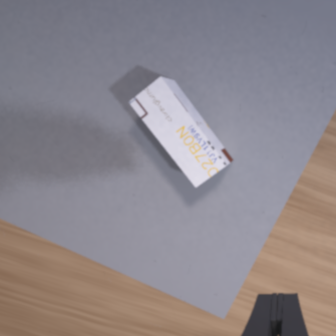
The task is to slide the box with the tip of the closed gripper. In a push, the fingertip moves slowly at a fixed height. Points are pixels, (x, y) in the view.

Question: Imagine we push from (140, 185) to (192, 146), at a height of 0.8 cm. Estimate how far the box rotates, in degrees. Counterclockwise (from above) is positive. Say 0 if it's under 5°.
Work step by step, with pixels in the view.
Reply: In the view, it goes mostly right.
The center of mass is at (184, 133).
The push's line passes below the center of mass.
Pushing right, below the center of mass, turns it counterclockwise.
Answer: 28
